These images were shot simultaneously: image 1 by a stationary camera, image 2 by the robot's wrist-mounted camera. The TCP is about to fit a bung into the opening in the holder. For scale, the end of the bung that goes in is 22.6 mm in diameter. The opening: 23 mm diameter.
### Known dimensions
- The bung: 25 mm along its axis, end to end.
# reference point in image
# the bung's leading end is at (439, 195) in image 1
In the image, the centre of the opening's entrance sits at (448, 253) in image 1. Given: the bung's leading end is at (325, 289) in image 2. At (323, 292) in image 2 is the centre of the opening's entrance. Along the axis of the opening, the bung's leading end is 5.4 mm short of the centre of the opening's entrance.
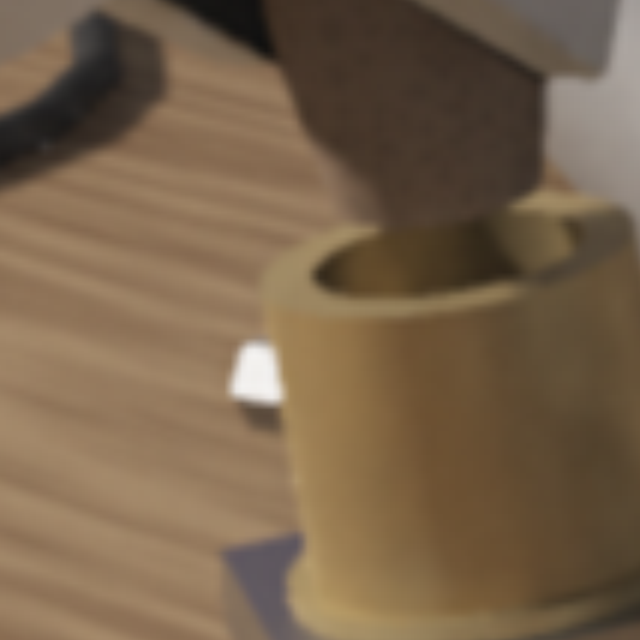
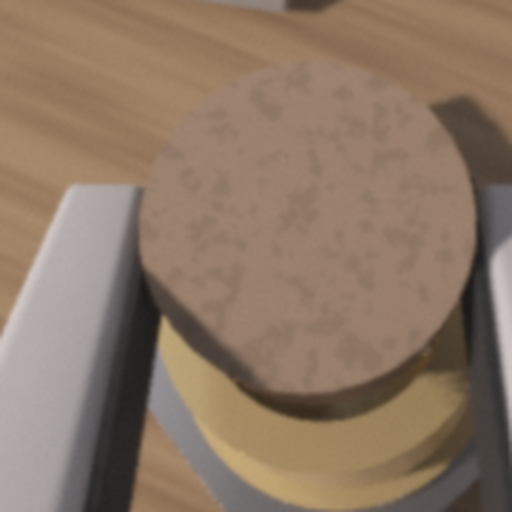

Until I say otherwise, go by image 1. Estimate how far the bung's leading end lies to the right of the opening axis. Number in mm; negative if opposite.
0.1

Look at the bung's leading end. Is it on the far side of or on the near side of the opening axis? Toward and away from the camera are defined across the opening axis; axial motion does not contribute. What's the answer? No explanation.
Near side
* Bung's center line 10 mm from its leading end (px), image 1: (420, 80)
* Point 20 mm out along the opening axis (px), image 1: (409, 24)
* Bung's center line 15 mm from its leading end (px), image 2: (315, 250)
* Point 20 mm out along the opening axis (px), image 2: (307, 243)
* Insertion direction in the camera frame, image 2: [0.05, 0.41, 0.91]
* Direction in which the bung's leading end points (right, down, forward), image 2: [0.04, 0.41, 0.91]
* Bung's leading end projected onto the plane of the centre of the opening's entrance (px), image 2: (329, 300)
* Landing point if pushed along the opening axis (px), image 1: (449, 256)

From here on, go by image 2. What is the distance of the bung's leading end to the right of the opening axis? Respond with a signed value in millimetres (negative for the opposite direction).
0.6

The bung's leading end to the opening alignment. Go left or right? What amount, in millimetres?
0.6 mm left

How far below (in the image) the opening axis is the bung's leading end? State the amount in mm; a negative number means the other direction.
0.8

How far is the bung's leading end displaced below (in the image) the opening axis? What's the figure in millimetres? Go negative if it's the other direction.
0.8
